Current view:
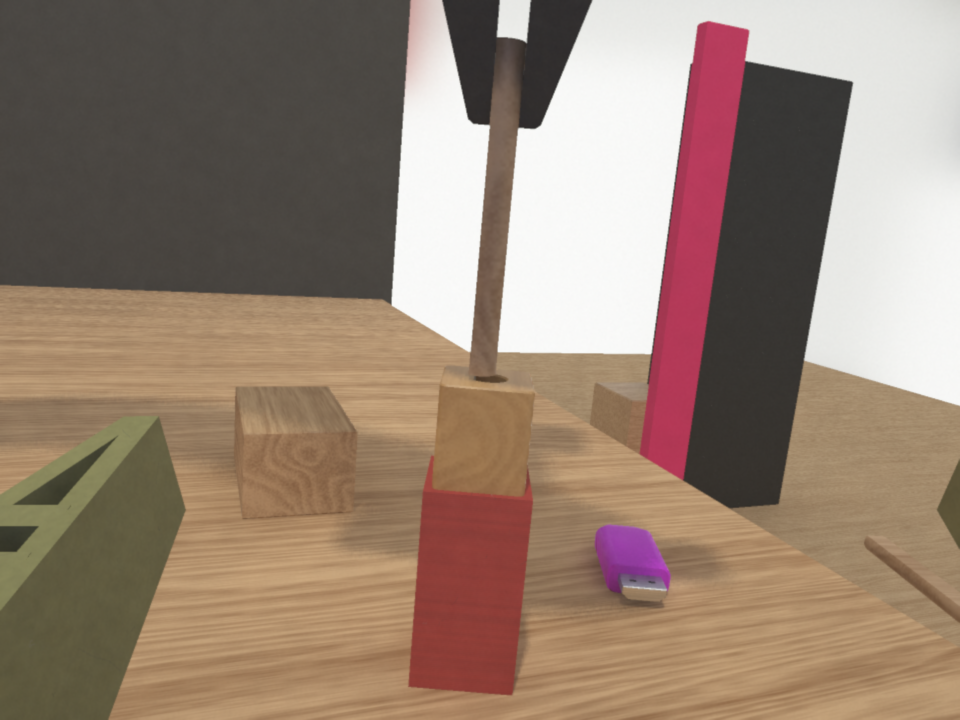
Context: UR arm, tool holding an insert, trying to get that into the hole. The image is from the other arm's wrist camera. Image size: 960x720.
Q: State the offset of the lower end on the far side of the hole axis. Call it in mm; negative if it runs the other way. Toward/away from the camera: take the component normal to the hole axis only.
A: -1.0

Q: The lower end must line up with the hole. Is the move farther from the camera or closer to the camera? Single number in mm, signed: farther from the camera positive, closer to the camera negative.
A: 1.0

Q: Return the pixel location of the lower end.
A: (478, 372)

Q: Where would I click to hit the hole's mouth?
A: (487, 377)

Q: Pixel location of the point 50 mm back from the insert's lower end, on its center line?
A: (496, 166)

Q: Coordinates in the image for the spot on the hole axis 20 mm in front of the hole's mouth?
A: (494, 298)

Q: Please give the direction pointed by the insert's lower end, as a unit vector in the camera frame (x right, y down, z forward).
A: [-0.09, 0.98, 0.20]

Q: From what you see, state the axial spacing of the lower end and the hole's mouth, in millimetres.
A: 1.4 mm

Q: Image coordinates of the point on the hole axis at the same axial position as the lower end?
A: (488, 372)

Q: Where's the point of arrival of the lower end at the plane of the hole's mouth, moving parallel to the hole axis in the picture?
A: (478, 377)

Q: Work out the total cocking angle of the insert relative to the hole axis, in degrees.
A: 0°
